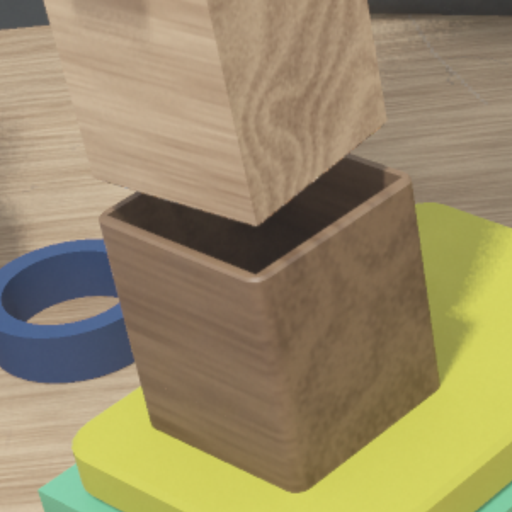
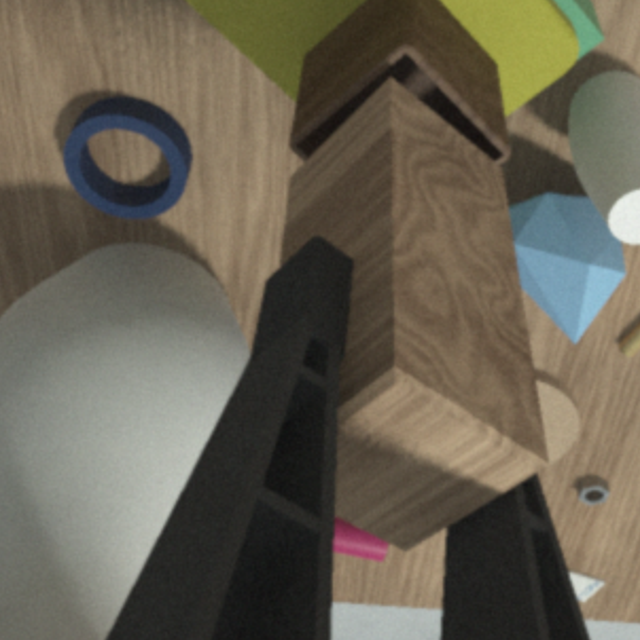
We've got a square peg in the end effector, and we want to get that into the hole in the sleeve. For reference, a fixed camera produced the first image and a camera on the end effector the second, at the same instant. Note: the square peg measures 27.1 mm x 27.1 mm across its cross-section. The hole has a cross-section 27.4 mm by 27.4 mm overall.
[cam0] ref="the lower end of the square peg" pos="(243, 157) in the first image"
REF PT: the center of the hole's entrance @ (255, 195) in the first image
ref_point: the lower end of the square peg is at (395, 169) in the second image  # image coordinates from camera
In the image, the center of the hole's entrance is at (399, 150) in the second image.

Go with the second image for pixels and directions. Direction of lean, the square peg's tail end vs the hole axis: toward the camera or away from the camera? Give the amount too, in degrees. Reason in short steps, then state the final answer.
Tip at (395, 169)
50 mm back along its center line: (399, 365)
If it were straight, that would be at (392, 360)
The difference has a component of 4.6 px away from the camera
At about 4.96 px/mm, that's 4.6 / 4.96 = 0.9 mm
Its tail end leans asin(0.9 / 50) = 1° that way, so its tip points toward the camera
So: Away, 1°

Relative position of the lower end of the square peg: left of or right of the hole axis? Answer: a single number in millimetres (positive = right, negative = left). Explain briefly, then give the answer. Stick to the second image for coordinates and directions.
Tip at (395, 169), hole at (399, 150)
Gap along the axis ≈ 5.4 mm
Pushed straight in, it lands at (395, 152)
Its miss has a component of 4.0 px left
Scale that way ≈ 5.4 px/mm
Offset = 4.0 / 5.4 = 0.7 mm
So: -0.7

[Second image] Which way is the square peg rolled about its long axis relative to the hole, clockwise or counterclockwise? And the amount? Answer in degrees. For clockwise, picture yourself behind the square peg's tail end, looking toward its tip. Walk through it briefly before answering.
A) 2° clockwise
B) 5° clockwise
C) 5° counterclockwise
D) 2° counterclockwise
Across its tip, its midline runs from (343, 129) to (443, 205)
Matched to the hole, that would run from (348, 125) to (439, 209)
So it's rolled about 5° counterclockwise
So: C

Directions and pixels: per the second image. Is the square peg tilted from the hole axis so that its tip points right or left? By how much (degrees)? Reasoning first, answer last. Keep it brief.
Tip at (395, 169)
50 mm back along its center line: (399, 365)
If it were straight, that would be at (392, 360)
The difference has a component of 7.1 px right
At about 6.97 px/mm, that's 7.1 / 6.97 = 1.0 mm
Its tail end leans asin(1.0 / 50) = 1° that way, so its tip points left
So: Left, 1°

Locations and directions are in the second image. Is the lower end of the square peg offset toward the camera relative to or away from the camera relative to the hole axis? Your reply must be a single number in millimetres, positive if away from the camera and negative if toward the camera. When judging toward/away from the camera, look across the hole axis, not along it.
0.6

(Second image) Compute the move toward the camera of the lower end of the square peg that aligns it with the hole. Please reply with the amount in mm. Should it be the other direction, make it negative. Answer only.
0.6
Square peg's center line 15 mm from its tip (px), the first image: (219, 52)
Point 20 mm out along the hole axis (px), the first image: (227, 55)
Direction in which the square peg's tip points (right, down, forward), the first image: [0.09, 0.76, 0.65]
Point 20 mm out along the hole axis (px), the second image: (398, 213)
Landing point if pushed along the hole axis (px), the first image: (250, 193)

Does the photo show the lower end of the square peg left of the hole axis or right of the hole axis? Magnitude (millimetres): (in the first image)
Left, 0.5 mm
